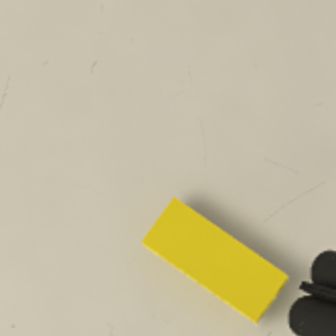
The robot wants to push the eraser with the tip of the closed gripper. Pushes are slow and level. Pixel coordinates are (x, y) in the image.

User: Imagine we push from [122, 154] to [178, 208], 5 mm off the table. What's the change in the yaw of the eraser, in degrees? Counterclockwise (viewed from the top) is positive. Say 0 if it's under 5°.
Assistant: 0
